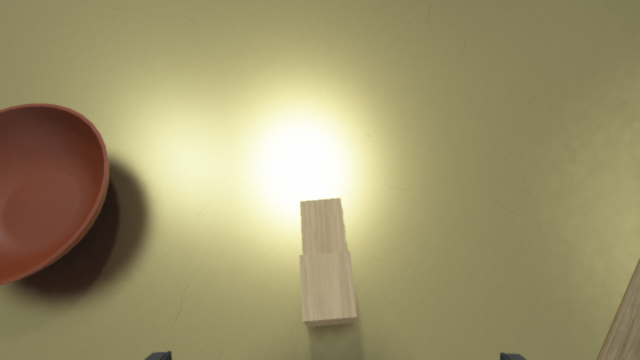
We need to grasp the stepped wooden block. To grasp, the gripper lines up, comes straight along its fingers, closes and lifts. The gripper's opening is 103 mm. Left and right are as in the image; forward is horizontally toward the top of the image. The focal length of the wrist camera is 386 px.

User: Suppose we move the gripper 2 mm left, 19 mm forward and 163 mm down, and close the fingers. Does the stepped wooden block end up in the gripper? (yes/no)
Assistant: no

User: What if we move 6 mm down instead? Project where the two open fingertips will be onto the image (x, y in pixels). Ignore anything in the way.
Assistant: [179, 357] and [492, 359]

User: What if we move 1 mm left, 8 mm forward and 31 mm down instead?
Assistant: [201, 335] and [460, 335]

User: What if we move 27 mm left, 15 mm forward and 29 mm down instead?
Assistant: [139, 317] and [394, 317]

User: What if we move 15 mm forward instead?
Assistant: [179, 308] and [490, 308]
